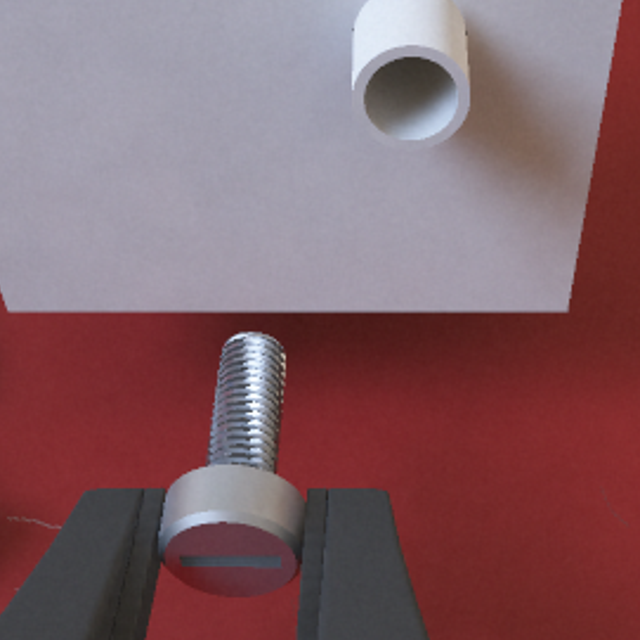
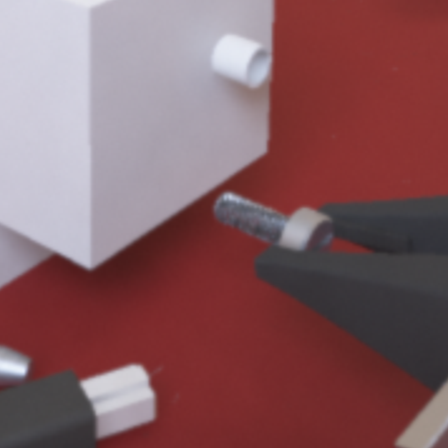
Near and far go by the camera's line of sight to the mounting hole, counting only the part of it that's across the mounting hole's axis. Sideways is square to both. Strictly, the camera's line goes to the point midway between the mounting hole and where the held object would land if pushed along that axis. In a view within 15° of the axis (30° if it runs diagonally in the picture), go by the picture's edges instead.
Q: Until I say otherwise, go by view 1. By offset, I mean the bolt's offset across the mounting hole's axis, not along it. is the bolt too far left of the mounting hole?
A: yes

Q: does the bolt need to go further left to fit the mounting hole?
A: no

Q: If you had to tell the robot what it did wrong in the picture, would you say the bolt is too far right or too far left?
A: I'd say it's too far left.

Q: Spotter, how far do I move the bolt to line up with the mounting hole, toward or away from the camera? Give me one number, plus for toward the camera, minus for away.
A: +34 mm

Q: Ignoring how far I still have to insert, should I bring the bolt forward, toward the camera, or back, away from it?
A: I should bring it forward.

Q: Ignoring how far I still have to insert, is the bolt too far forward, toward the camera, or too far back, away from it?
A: It's too far back.
